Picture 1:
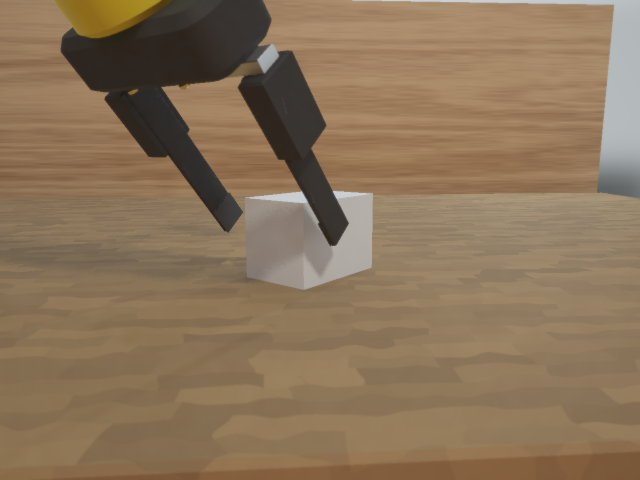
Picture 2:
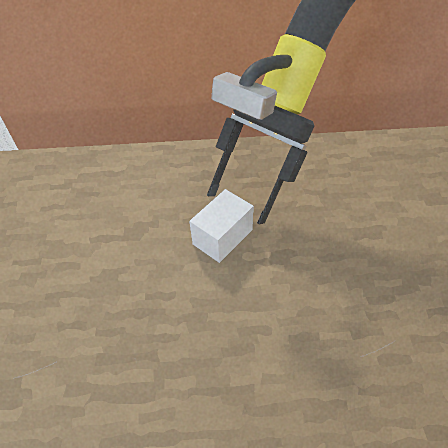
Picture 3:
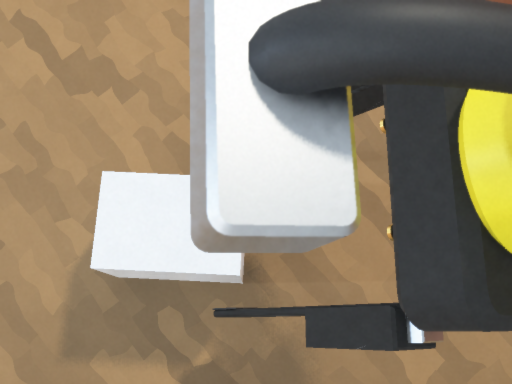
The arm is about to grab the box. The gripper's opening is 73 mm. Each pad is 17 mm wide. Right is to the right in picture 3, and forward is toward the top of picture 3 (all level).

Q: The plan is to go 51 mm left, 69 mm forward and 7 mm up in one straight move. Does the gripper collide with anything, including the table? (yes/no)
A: yes
